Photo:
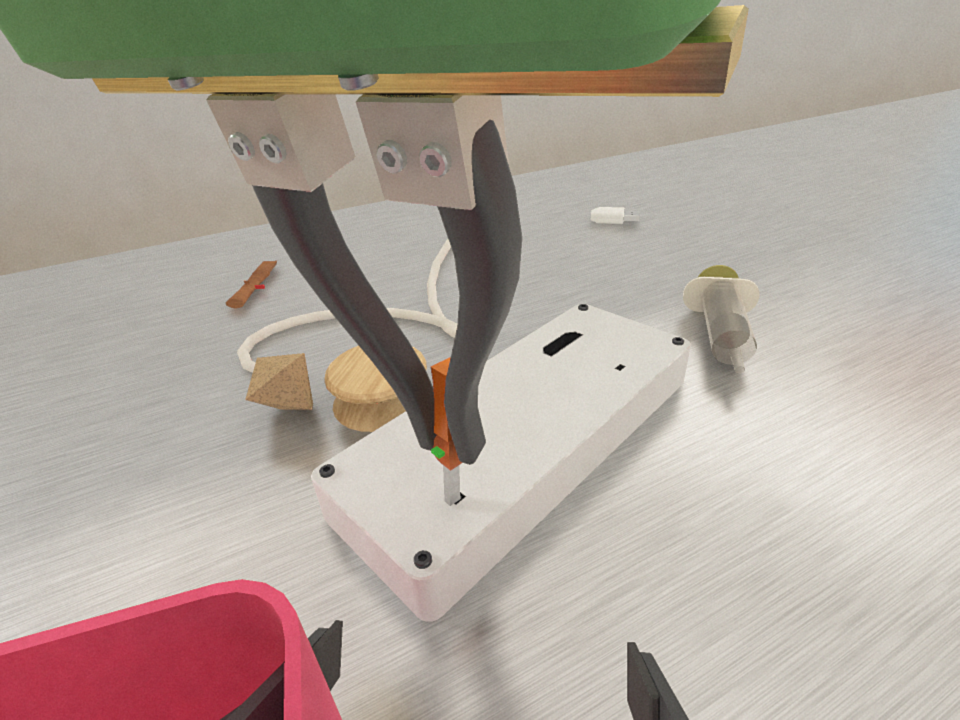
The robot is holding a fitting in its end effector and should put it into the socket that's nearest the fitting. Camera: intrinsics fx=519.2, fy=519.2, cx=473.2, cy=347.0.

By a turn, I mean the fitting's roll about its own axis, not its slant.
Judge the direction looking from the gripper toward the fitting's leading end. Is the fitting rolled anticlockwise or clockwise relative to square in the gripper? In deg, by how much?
clockwise, 18 degrees
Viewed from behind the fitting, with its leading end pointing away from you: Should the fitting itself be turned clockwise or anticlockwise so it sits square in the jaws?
anticlockwise
